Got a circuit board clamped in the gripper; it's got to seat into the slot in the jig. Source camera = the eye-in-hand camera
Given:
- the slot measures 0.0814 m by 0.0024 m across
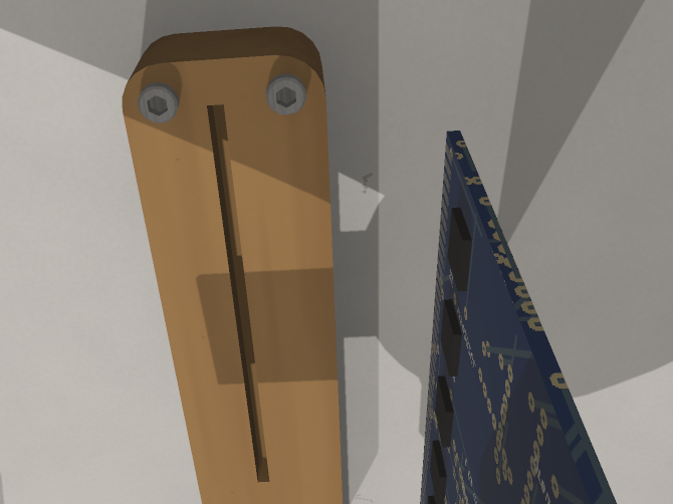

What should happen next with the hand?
Swing the circuit board's tail end 4 degrees towards the camera, pivoting on its leading end. Shift the circuit board 30 mm left. Then push it straight in.
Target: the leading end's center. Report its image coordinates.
[435, 359]
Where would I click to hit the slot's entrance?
[243, 326]
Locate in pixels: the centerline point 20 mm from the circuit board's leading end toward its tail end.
[461, 476]
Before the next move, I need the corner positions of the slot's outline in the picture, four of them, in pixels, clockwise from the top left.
[207, 112], [224, 111], [269, 478], [257, 478]
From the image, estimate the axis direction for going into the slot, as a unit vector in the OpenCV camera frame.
[0.02, -0.51, 0.86]
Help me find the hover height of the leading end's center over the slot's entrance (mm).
11 mm
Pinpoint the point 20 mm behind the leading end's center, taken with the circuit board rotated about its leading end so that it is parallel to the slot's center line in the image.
[463, 469]
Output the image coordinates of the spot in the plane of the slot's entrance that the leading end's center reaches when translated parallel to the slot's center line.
[423, 314]
